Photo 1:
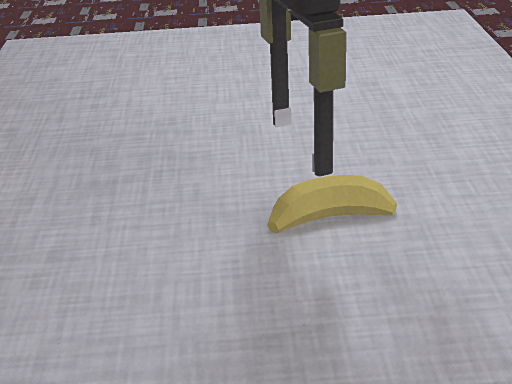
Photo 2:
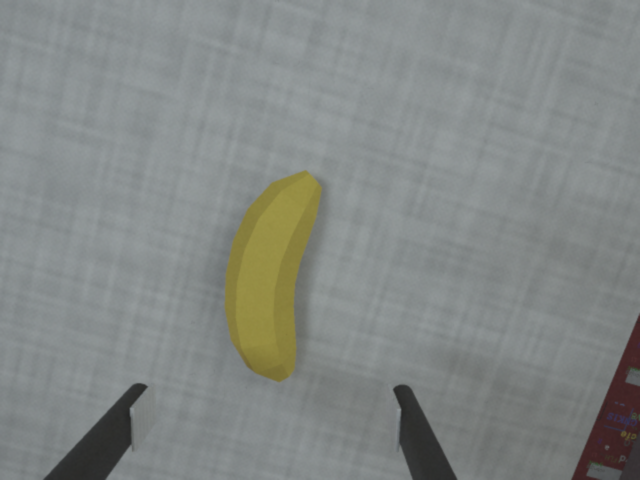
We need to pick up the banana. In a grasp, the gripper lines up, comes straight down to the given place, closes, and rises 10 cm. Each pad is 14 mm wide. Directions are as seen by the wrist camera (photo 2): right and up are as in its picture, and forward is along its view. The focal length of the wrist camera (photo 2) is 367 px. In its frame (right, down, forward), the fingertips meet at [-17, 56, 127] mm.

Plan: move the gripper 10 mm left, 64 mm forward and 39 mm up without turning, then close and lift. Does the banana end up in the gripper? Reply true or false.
true

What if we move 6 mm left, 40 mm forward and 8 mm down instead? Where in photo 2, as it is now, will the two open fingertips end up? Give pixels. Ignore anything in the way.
[183, 381] and [358, 382]

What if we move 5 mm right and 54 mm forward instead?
[215, 353] and [376, 354]

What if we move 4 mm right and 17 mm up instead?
[167, 353] and [397, 355]

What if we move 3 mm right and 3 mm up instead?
[165, 392] and [395, 393]
